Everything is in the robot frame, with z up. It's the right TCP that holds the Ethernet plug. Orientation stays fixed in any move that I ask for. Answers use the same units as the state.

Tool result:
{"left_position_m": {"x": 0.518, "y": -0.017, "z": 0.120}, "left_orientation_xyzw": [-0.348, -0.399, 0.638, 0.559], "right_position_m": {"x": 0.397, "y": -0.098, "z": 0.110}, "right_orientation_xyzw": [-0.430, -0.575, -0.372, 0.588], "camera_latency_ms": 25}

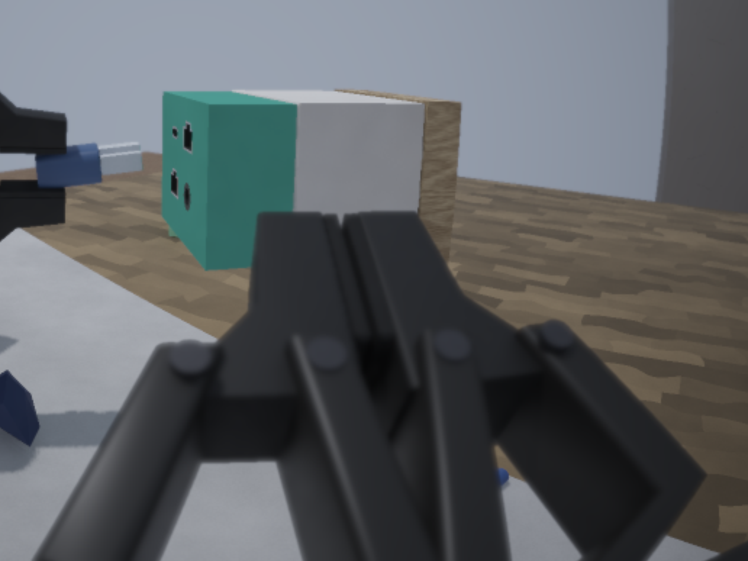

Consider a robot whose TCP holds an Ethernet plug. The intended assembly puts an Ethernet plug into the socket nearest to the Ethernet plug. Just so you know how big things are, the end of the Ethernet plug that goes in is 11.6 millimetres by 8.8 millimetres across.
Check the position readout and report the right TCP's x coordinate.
0.397 m
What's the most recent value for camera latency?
25 ms
